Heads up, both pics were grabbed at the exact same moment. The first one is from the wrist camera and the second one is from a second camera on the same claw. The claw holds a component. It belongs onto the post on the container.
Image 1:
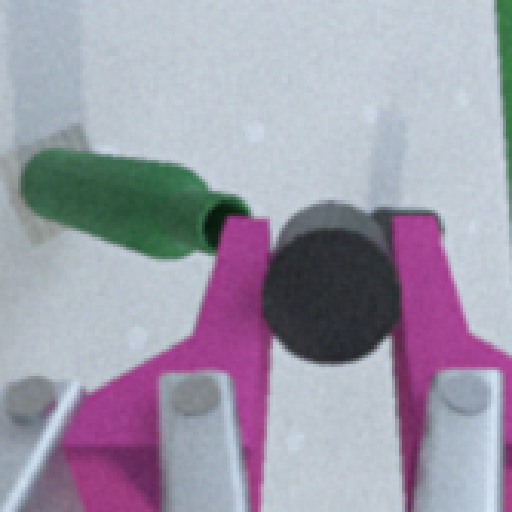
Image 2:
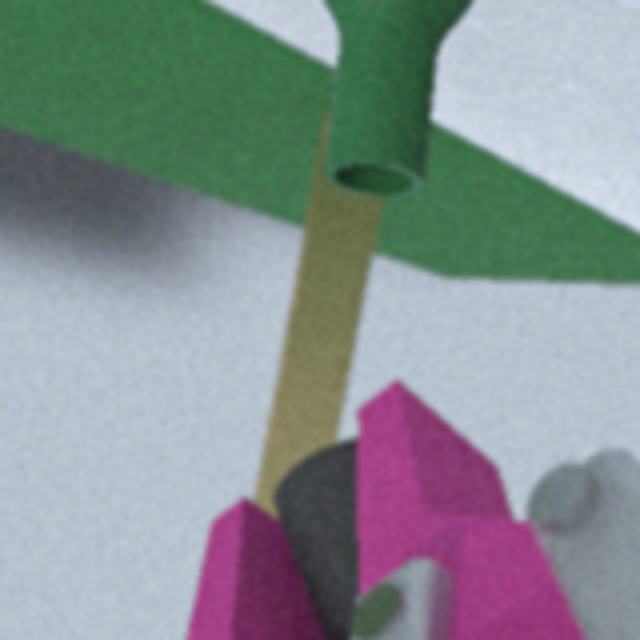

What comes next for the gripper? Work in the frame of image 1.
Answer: Tilt the component's tail end 11° up in the image and 33° away from the camera, pivoting on its leading end. Shift the component 0.7 mm up in the image. Then push it straight on.
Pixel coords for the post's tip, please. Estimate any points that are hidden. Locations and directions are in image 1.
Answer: (226, 226)
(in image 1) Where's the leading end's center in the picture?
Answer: (331, 258)
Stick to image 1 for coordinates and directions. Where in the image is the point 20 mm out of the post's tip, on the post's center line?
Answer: (294, 243)
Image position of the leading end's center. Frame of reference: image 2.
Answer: (343, 475)
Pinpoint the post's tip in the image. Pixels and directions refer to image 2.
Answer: (374, 180)
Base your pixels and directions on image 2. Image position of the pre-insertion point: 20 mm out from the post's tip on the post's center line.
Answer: (353, 377)
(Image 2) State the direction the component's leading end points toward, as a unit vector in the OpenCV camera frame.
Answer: [-0.35, -0.84, 0.41]
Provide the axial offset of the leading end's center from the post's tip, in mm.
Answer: 29.8 mm
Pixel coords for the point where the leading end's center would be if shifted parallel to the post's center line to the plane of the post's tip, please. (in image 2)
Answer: (376, 177)
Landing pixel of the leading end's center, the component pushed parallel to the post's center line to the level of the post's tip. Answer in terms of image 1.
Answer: (223, 230)
